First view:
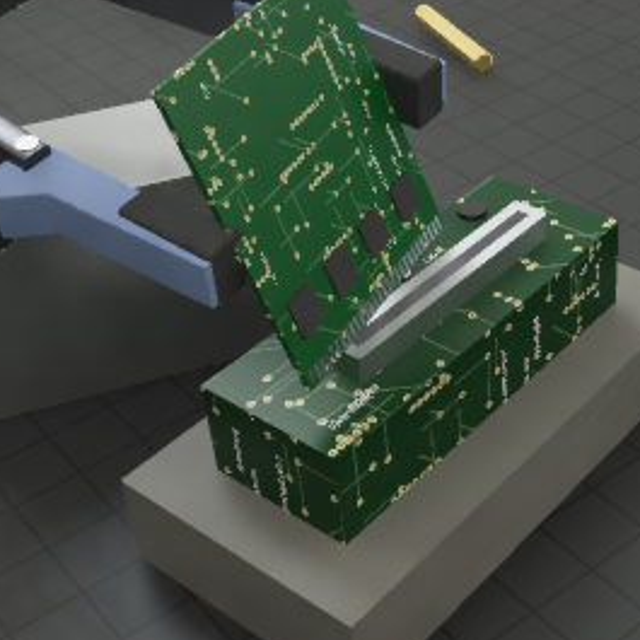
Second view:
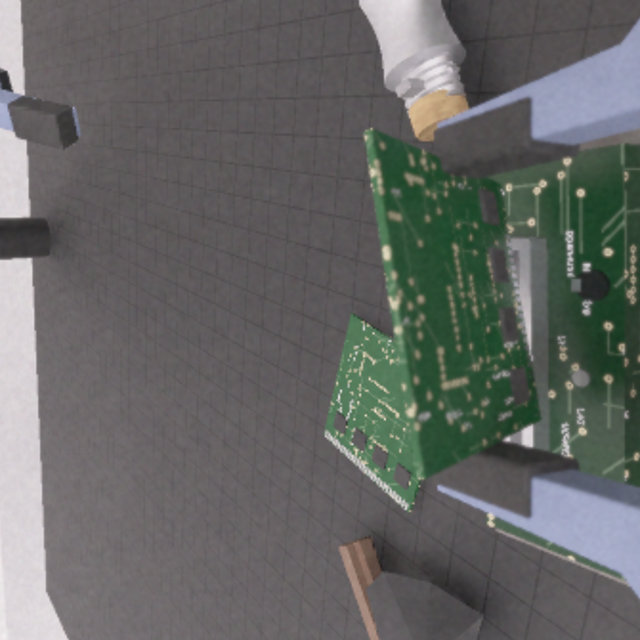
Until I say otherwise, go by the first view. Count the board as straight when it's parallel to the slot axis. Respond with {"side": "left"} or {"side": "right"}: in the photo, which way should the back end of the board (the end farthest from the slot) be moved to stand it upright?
{"side": "right"}

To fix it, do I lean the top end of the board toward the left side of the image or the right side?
Right side

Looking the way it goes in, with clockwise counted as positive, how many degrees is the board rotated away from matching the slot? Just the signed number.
-11

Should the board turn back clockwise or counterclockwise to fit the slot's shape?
clockwise

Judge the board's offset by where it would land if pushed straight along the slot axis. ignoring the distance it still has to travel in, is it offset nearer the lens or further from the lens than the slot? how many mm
nearer the lens, 12.1 mm

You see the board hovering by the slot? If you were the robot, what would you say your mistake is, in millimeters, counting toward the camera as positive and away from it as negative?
+12.1 mm

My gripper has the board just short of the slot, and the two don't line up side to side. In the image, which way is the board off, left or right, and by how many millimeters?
Left, 14.3 mm

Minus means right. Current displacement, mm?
14.3 mm

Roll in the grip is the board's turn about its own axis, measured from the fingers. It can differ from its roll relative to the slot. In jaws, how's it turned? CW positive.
-9°

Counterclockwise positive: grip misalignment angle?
+9°

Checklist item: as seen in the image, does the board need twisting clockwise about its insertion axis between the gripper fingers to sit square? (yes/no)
Yes

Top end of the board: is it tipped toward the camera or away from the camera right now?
away
